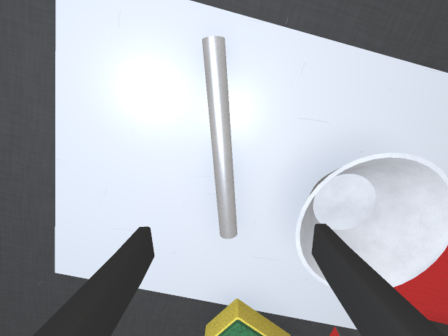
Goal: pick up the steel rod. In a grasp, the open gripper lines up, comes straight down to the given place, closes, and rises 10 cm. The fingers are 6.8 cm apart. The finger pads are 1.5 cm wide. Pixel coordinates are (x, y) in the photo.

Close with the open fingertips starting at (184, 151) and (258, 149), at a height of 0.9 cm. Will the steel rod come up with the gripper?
Yes.
